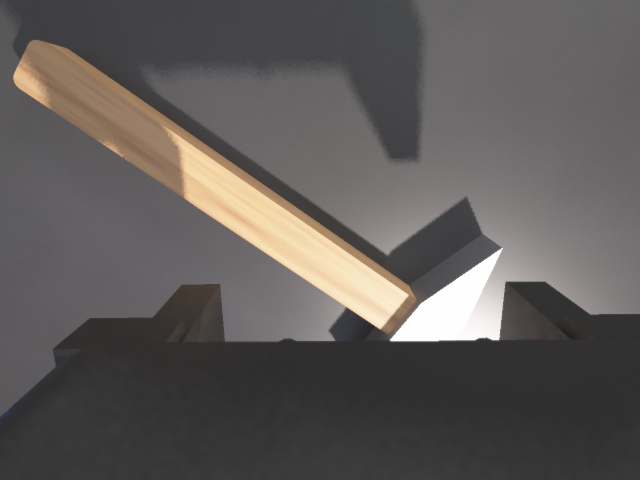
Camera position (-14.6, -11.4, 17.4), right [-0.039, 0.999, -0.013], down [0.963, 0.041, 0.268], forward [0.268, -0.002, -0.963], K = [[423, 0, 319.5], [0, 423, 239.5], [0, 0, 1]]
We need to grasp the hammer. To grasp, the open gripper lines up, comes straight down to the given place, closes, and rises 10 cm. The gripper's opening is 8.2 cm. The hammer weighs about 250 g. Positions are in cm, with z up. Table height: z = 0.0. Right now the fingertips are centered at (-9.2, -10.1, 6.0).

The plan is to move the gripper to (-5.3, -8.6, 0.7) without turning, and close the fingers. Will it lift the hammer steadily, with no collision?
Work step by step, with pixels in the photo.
Open fingertips: (288, 344) and (474, 343)
Their height above the table: 0.7 cm
Way in: clear.
The fingers overlap it by 1.4 cm from their tips.
Width at the pads: 4.0 cm
Once gripped, the pads press on it head-on.
Weight: about 250 g
Center of mass: (394, 314), 1.5 cm horizontally from the middle of where it's gripped
The pads can hold that.
Answer: Yes.
